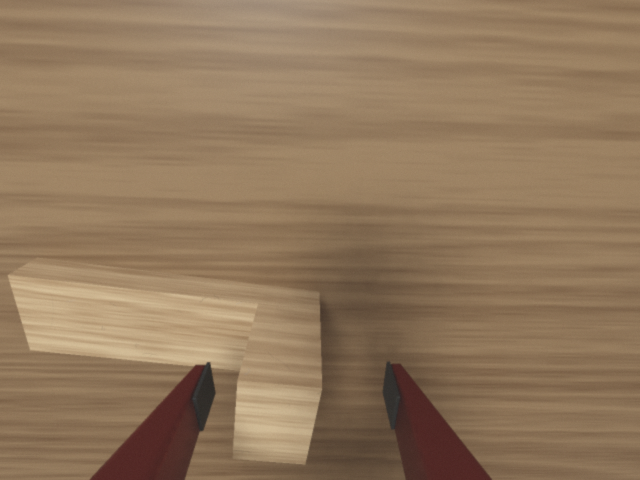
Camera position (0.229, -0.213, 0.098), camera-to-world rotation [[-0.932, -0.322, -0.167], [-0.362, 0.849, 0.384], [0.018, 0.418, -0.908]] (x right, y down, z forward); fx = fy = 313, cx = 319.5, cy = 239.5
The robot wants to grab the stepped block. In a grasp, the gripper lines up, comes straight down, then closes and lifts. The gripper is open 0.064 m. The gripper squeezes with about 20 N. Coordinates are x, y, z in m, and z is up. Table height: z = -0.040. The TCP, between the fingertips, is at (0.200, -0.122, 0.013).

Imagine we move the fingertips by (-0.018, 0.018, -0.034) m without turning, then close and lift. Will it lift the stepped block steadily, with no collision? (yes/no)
no
